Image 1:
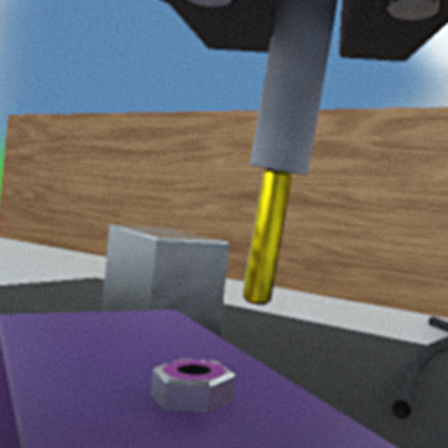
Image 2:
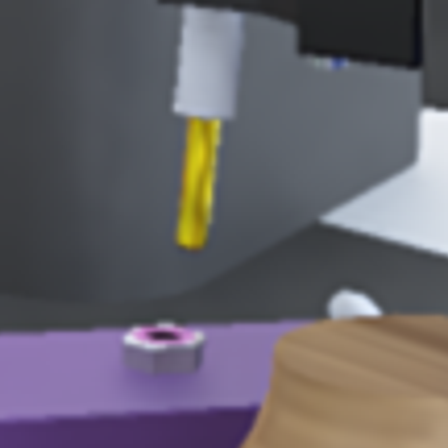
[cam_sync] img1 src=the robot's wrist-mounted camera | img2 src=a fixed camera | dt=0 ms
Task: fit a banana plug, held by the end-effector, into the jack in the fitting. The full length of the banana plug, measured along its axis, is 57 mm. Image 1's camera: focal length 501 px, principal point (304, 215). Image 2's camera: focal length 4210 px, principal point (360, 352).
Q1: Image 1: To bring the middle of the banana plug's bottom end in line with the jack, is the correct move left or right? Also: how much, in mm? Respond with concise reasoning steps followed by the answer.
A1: Tip at (256, 302), jack at (194, 369)
Gap along the axis ≈ 10.1 mm
Pushed straight in, it lands at (248, 377)
Its miss has a component of 54.8 px right
Scale that way ≈ 7.46 px/mm
Offset = 54.8 / 7.46 = 7.3 mm
Answer: left, 7.3 mm
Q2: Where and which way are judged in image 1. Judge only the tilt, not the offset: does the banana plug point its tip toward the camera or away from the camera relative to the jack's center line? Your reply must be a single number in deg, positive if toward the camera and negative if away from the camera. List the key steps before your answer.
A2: Tip at (256, 302)
30 mm back along its center line: (294, 80)
If it were straight, that would be at (277, 80)
The difference has a component of 3.2 px toward the camera
At about 2.03 px/mm, that's 3.2 / 2.03 = 1.6 mm
Its upper end leans asin(1.6 / 30) = 3° that way, so its tip points away from the camera
Answer: -3
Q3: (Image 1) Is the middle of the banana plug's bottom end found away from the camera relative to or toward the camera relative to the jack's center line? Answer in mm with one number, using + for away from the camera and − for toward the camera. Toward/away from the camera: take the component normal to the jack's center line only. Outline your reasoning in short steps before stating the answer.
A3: Image 1: tip at (256, 302), jack at (194, 369)
Image 2: tip at (190, 248), jack at (164, 335)
Let g be the gap along the axis, d the offset away from image 1's camera, and s the offset to the right in image 1
s ≈ 7.4 mm
In image 1 it looks 8.9 mm out along the axis: 0.95 g + 0.31 d - 0.02 s = 8.9
In image 2 it looks 3.0 mm across the axis (right is positive): -0.99 d + 0.15 s = 3.0
Solving: g = 10.1 mm, d = -1.9 mm
Answer: -1.9
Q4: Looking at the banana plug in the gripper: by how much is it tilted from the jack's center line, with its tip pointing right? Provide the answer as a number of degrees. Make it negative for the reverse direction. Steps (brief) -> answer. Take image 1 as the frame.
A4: Tip at (256, 302)
30 mm back along its center line: (294, 80)
If it were straight, that would be at (277, 80)
The difference has a component of 16.0 px right
At about 7.51 px/mm, that's 16.0 / 7.51 = 2.1 mm
Its upper end leans asin(2.1 / 30) = 4° that way, so its tip points left
Answer: -4
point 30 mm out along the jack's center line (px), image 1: (215, 150)
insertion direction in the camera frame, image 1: [-0.10, 1.00, 0.00]
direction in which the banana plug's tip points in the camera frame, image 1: [-0.17, 0.98, 0.04]
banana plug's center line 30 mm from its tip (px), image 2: (214, 21)
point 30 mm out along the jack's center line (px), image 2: (172, 110)
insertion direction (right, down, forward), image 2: [-0.05, 0.96, 0.27]
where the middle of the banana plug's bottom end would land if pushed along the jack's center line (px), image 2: (187, 322)
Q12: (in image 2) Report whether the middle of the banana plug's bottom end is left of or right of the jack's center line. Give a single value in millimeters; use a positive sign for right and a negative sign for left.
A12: 3.0
